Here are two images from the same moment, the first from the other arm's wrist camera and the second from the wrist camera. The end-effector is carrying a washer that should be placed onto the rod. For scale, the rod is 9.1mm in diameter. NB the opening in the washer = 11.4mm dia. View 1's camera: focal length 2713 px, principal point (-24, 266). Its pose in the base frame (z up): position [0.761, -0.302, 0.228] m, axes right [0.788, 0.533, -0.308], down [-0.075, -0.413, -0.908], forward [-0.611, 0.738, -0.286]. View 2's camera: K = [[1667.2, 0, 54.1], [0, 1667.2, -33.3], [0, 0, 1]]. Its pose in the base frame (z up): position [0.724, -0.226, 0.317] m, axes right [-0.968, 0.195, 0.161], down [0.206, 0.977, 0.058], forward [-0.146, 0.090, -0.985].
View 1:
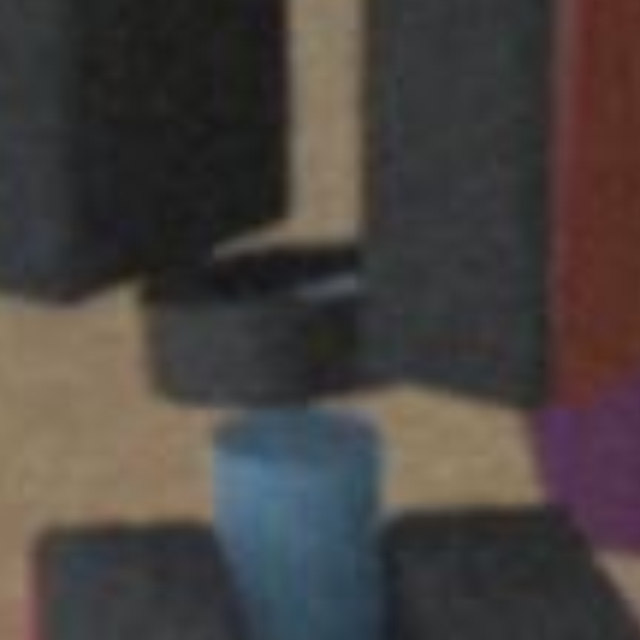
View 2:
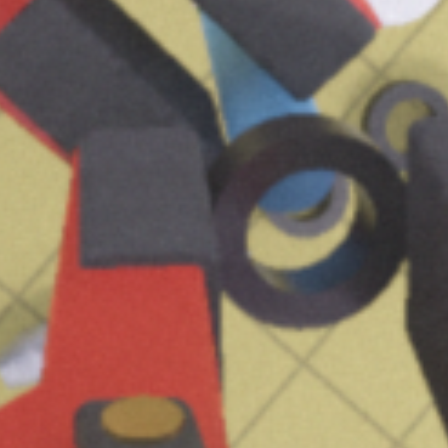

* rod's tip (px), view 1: (294, 435)
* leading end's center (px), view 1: (319, 364)
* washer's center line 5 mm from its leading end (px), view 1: (304, 272)
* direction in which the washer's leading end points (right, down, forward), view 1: [0.18, 0.97, 0.16]
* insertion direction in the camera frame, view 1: [0.04, 0.96, 0.29]
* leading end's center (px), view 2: (293, 208)
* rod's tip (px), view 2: (285, 167)
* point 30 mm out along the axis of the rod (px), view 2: (333, 320)
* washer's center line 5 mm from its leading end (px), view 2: (310, 231)
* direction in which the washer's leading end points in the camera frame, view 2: [-0.17, -0.25, 0.95]
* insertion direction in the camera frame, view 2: [0.02, -0.26, 0.97]
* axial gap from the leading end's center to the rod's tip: 3.1 mm
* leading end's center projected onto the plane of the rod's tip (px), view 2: (289, 195)
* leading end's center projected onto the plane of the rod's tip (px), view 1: (320, 419)
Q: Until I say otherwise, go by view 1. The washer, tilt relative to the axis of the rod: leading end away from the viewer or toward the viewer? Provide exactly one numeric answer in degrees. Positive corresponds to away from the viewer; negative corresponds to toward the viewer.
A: -6
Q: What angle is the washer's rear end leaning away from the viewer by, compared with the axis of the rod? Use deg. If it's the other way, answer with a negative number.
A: +6
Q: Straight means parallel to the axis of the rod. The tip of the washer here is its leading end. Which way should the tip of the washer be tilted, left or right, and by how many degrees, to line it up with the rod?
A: Left, 9 degrees
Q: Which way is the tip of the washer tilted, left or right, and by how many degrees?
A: Right, 9 degrees
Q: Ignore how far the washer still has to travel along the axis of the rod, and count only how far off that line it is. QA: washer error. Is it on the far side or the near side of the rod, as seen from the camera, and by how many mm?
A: Far side, 2.4 mm
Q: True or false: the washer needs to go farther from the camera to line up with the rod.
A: False
